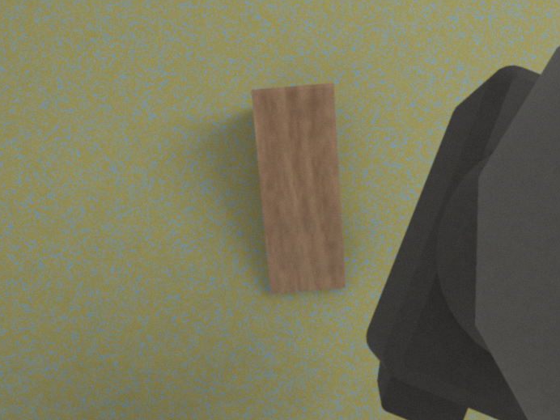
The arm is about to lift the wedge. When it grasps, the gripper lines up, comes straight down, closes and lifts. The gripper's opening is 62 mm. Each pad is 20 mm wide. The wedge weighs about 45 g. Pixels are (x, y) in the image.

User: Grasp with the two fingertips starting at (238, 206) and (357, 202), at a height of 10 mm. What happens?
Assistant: It's held firmly, and lifts cleanly.
